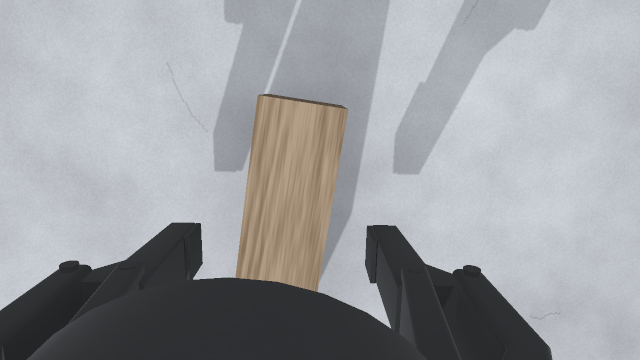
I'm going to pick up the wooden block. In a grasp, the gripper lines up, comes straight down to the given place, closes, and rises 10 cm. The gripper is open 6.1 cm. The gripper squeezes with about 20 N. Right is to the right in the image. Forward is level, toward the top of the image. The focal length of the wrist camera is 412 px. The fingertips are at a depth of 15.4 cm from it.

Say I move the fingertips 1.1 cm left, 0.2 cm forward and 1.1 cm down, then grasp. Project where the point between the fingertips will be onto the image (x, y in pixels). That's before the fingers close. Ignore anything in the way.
(257, 229)

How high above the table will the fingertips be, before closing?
1.2 cm

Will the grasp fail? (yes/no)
no
